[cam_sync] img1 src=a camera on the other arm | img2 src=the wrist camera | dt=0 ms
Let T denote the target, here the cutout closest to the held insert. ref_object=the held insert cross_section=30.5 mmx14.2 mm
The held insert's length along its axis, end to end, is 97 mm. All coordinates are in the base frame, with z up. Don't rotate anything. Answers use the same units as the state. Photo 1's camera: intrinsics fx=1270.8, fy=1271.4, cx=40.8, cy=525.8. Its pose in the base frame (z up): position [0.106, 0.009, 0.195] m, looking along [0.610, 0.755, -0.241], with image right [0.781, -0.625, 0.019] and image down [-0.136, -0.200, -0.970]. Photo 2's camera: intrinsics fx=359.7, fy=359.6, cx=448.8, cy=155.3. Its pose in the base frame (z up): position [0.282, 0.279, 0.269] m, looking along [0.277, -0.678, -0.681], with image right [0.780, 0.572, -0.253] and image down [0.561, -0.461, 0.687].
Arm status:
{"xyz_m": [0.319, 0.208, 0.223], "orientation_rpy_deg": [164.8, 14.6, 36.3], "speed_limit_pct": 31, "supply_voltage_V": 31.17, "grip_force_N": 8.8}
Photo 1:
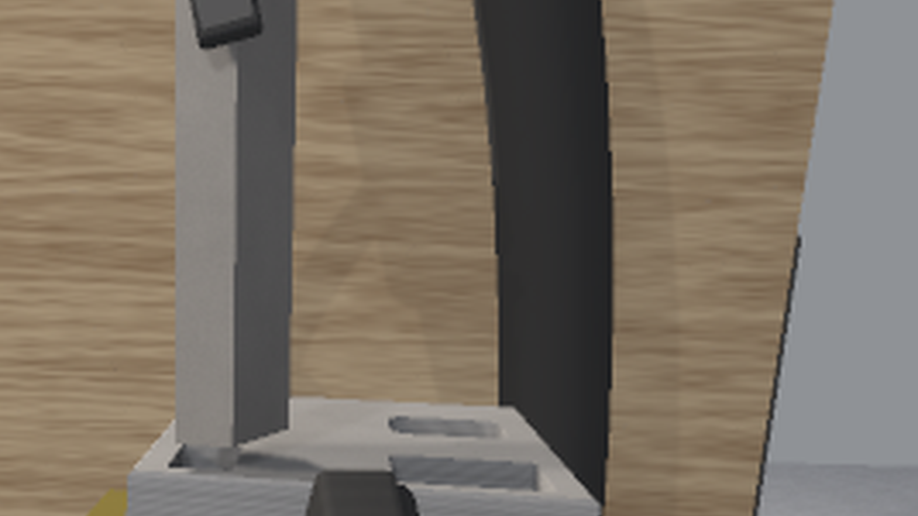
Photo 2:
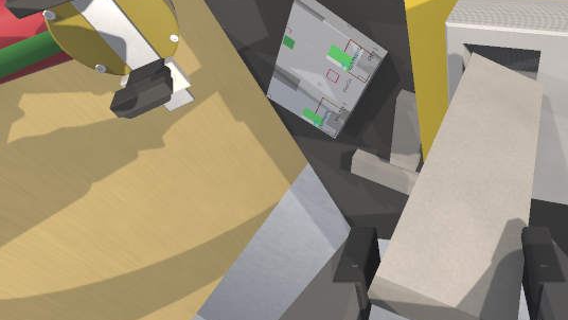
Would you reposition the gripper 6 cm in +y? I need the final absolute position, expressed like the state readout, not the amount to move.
[0.319, 0.268, 0.223]
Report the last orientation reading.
[164.8, 14.6, 36.3]
